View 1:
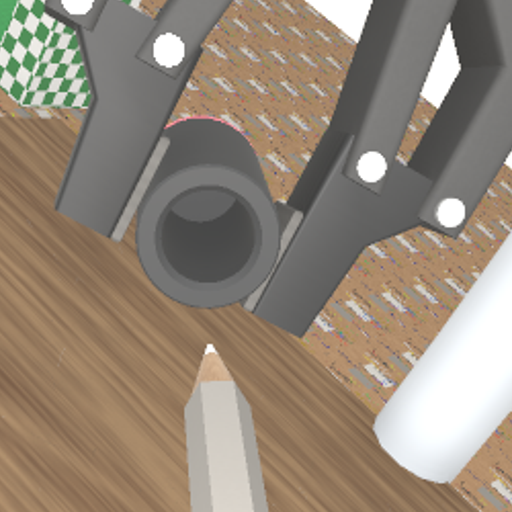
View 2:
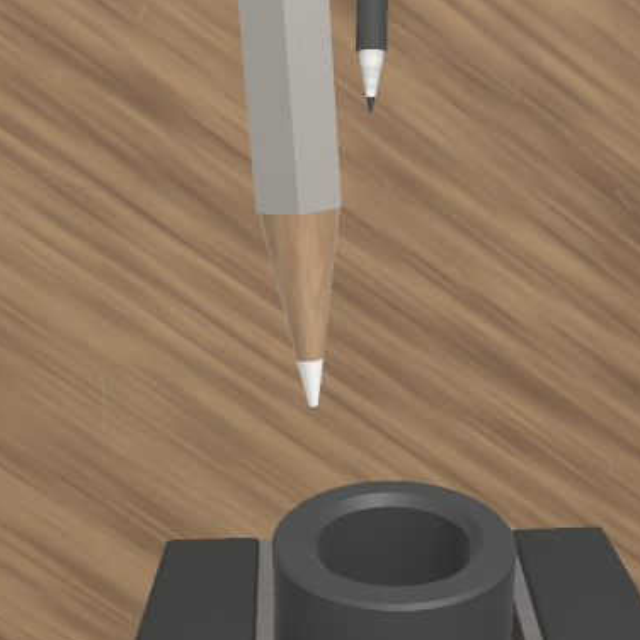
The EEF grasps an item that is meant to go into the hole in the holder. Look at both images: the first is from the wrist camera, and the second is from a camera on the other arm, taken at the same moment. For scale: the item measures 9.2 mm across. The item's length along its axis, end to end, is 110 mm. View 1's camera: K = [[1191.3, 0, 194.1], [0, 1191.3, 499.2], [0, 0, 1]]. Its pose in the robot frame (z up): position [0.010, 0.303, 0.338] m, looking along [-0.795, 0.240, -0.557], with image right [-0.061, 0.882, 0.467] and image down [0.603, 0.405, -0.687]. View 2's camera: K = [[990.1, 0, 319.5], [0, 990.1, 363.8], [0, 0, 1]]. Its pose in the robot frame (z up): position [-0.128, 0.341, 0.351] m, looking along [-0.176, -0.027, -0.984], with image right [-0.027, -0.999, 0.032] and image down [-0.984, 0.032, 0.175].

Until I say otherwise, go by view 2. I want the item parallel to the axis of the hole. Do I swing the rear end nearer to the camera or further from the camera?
Nearer
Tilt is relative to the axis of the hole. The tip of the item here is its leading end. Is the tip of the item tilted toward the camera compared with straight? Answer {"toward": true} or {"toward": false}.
{"toward": true}
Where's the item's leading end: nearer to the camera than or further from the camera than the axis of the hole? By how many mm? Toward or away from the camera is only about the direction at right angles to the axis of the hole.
Further, 12.4 mm
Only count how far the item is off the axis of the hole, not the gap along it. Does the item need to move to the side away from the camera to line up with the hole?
No
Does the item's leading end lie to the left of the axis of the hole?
Yes
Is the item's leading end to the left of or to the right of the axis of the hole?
Left
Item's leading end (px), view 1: [209, 346]
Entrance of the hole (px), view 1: [208, 239]
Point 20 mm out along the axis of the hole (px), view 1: [214, 277]
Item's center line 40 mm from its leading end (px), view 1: [226, 479]
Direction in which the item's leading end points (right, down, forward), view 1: [-0.04, -0.53, 0.85]
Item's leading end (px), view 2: [313, 404]
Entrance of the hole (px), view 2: [393, 535]
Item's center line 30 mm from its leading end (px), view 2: [291, 101]
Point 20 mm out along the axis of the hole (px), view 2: [394, 331]
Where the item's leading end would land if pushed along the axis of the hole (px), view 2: [315, 474]
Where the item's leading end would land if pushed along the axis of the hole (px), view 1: [207, 329]
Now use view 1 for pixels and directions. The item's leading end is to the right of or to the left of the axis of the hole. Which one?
Left
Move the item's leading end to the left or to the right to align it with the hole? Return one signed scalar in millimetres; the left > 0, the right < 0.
-1.9
